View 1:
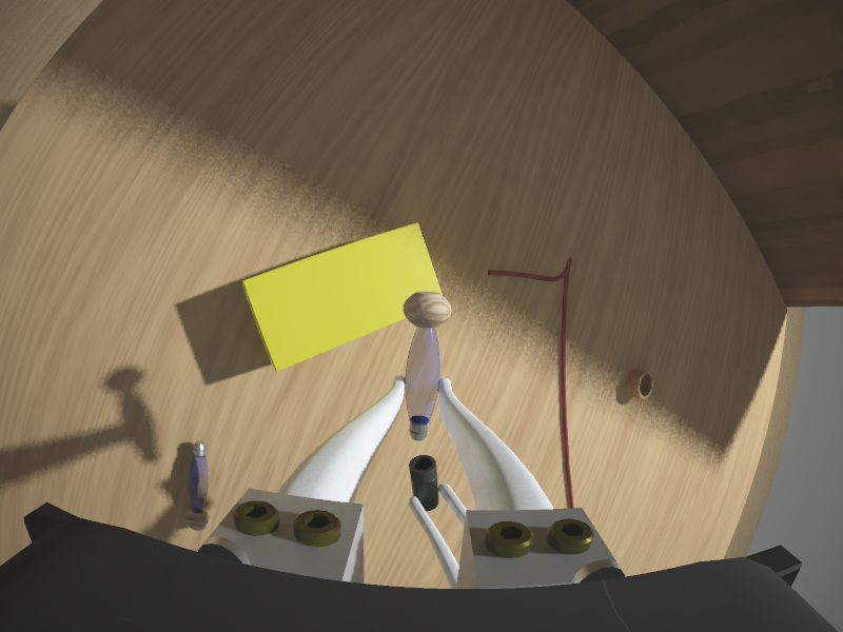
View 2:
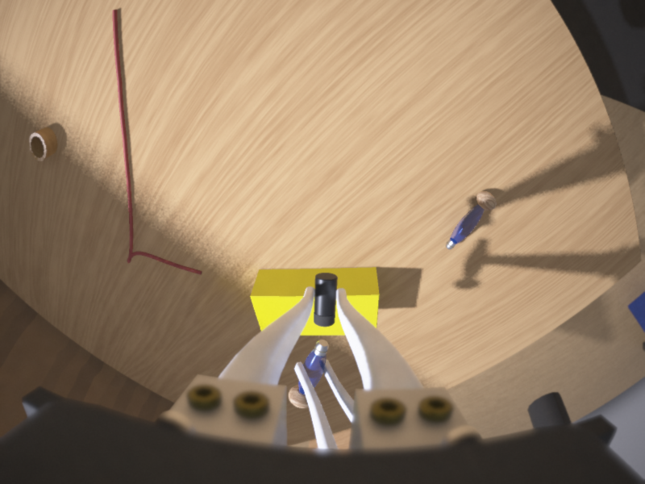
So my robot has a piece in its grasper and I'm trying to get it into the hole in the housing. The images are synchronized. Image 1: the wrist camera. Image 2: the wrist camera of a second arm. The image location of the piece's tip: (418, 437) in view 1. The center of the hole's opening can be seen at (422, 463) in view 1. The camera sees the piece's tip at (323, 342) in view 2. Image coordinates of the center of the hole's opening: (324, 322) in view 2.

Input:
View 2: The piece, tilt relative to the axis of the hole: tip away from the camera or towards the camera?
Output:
Towards
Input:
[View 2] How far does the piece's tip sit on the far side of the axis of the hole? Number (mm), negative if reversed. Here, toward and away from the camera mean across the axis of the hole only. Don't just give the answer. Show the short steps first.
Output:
View 2: tip at (323, 342), hole at (324, 322)
View 1: tip at (418, 437), hole at (422, 463)
Let g be the gap along the axis, d the offset away from view 2's camera, and s the offset to the right in view 2
s ≈ 0.2 mm
In view 2 it looks 11.9 mm out along the axis: 0.88 g - 0.47 d = 11.9
In view 1 it looks 10.7 mm out along the axis: 0.69 g + 0.66 d - 0.29 s = 10.7
Solving: g = 14.3 mm, d = 1.4 mm
Answer: 1.4
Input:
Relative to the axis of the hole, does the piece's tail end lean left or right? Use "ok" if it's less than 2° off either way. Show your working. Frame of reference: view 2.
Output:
Tip at (323, 342)
50 mm back along its center line: (302, 394)
If it were straight, that would be at (320, 406)
The difference has a component of 18.4 px left
At about 1.53 px/mm, that's 18.4 / 1.53 = 12.0 mm
Its tail end leans asin(12.0 / 50) = 14° that way, so its tip points right
Answer: Left
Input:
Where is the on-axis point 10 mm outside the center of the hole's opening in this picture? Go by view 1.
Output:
(420, 447)
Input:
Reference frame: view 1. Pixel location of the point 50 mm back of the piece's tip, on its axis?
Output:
(426, 315)
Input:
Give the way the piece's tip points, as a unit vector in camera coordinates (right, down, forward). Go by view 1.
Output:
[-0.07, 0.98, 0.18]
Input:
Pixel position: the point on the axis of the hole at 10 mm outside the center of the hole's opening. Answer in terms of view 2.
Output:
(323, 337)
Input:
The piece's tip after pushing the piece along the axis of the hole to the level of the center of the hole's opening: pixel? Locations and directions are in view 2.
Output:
(324, 321)
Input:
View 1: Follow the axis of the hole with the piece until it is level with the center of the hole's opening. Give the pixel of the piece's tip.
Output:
(420, 461)
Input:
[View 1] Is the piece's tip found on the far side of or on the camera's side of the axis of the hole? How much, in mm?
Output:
Far side, 1.2 mm
